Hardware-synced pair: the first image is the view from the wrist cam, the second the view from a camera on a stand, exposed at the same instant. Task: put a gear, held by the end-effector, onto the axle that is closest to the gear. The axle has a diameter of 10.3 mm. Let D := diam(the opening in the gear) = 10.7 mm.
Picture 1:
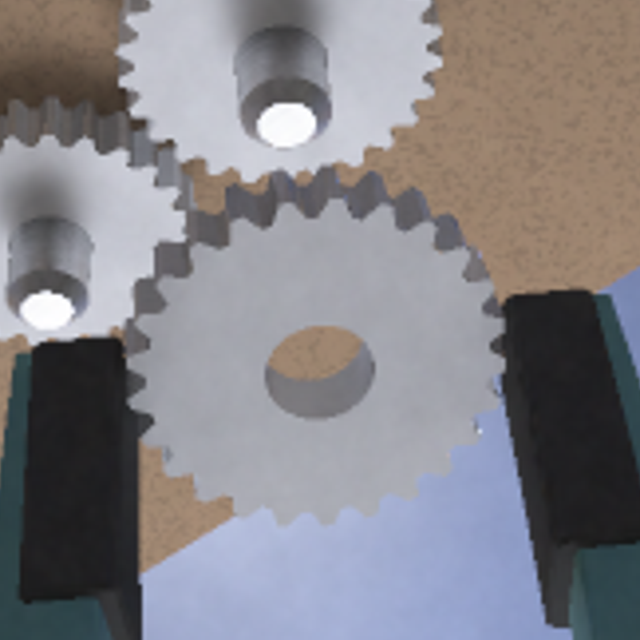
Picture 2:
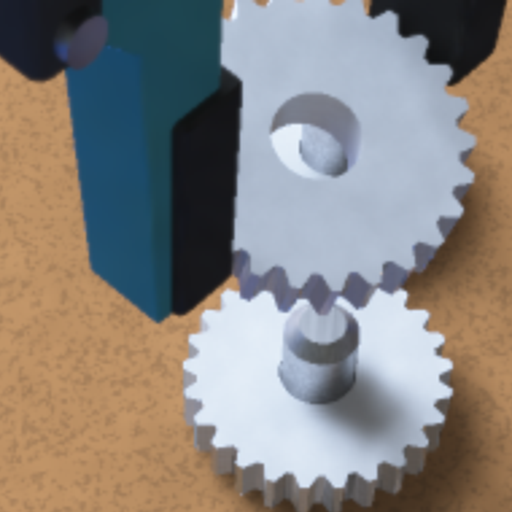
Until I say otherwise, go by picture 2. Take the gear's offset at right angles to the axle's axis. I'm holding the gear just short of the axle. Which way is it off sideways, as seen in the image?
Left.

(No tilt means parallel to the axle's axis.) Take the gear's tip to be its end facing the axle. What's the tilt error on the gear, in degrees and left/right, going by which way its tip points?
10° left

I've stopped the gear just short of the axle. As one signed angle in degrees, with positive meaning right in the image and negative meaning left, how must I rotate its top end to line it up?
-10°

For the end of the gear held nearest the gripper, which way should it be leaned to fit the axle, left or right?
left

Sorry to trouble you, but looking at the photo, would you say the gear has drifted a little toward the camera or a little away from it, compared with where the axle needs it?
away

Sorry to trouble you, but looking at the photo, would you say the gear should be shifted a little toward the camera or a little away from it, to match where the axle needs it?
toward

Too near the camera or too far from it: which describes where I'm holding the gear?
Too far from it.

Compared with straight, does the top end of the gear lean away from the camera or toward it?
toward

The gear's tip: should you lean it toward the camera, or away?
toward
